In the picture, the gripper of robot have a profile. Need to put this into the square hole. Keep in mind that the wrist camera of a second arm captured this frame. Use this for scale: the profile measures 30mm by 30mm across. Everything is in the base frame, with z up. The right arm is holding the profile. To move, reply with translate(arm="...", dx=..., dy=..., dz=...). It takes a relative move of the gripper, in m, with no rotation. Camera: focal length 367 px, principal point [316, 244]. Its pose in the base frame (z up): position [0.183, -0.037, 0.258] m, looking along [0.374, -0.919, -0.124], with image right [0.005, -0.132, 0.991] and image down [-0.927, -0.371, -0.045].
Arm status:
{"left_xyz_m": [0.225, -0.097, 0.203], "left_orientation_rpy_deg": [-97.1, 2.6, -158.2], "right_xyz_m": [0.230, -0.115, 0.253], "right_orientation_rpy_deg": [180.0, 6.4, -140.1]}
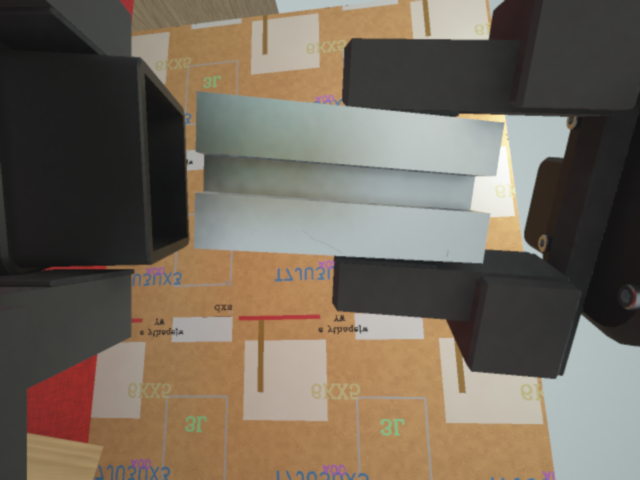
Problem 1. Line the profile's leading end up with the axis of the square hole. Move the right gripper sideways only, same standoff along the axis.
translate(arm="right", dx=-0.004, dy=0.006, dz=0.002)
